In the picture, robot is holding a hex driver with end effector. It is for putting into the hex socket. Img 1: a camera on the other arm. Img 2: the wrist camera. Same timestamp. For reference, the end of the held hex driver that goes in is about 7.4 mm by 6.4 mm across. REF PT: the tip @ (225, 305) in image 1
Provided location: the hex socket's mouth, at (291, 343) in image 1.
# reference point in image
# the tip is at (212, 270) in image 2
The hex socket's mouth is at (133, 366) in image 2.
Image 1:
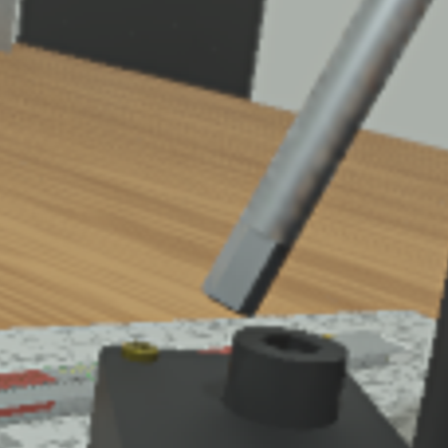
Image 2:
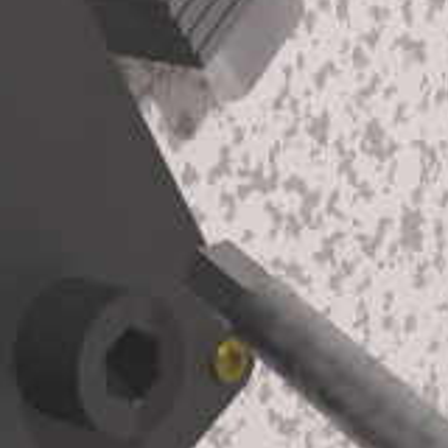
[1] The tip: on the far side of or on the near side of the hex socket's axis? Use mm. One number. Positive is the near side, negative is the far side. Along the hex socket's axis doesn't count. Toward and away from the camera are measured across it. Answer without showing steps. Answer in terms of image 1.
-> 8
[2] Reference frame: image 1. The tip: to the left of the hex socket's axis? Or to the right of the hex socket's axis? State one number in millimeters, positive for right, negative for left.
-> -9
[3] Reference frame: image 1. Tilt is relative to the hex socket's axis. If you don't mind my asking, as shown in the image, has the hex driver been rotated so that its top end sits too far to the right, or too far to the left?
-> Its top end sits 20° too far to the right.
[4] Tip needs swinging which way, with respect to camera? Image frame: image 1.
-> Away from the camera.
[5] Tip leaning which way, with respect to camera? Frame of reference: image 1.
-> Toward the camera.
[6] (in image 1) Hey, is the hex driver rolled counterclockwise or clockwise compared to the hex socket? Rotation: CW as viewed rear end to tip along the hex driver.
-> clockwise
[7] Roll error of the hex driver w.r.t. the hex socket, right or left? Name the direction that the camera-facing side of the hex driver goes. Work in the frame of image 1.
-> left
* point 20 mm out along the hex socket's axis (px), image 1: (317, 191)
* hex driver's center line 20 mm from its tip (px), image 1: (306, 161)
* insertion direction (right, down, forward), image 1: [-0.17, 0.96, 0.24]
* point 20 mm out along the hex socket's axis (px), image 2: (283, 407)
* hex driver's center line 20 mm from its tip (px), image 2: (318, 361)
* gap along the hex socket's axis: 6 mm
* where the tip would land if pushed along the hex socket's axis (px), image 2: (171, 260)
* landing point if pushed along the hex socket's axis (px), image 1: (219, 348)
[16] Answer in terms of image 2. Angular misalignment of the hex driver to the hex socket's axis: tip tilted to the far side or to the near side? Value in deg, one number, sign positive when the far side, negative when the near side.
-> 12
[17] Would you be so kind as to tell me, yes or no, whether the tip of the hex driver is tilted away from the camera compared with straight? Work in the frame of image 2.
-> Yes
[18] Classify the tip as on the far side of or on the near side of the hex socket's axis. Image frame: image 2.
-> far side
